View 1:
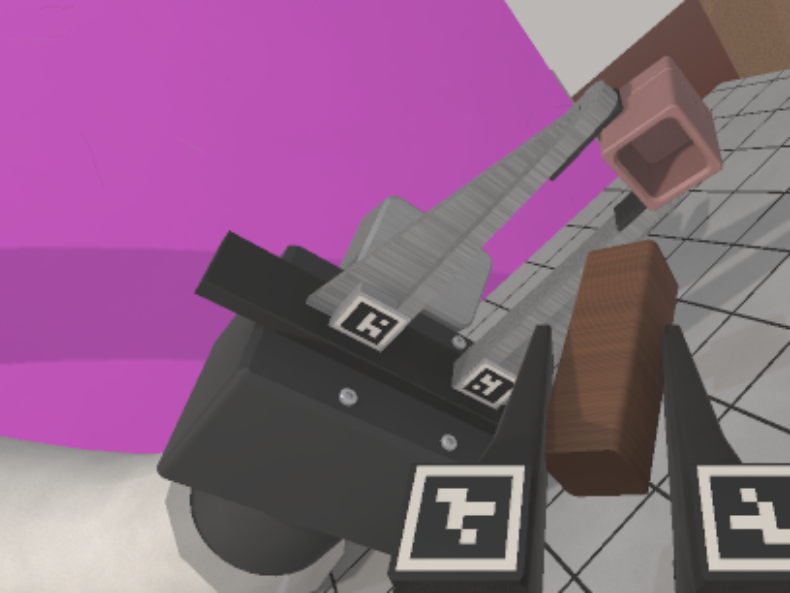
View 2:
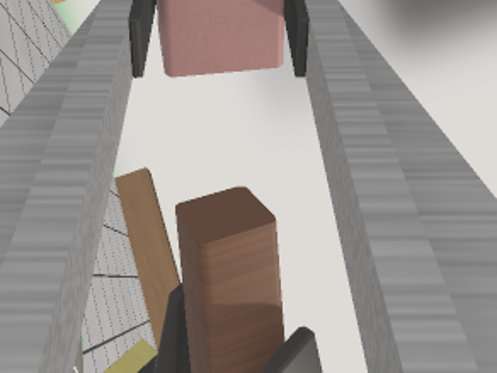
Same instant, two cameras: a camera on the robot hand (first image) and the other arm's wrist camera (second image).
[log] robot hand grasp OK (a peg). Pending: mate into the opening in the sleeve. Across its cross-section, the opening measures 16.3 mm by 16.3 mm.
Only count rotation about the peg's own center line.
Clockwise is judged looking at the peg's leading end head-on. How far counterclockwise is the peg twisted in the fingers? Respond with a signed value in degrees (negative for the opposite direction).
-25
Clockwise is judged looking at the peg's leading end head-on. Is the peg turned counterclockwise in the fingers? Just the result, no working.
no
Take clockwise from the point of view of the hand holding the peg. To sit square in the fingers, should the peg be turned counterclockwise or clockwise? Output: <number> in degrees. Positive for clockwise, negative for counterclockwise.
25
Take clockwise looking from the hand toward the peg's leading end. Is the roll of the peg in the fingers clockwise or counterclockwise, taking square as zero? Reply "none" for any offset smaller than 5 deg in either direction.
counterclockwise
